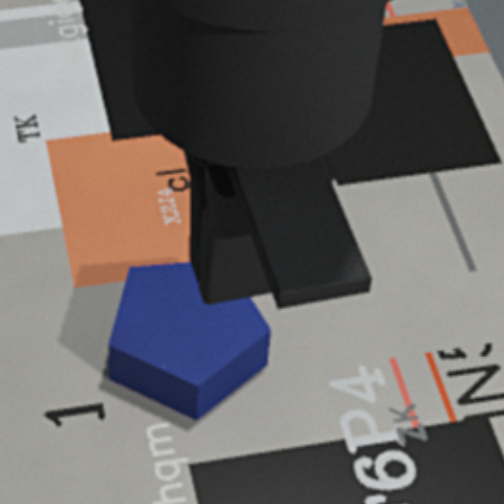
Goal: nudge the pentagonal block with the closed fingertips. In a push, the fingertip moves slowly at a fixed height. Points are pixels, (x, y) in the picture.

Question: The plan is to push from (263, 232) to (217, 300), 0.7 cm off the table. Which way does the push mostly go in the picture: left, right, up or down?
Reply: down

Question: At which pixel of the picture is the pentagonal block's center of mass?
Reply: (186, 334)

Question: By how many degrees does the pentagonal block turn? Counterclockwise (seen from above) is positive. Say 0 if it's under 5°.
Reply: 0
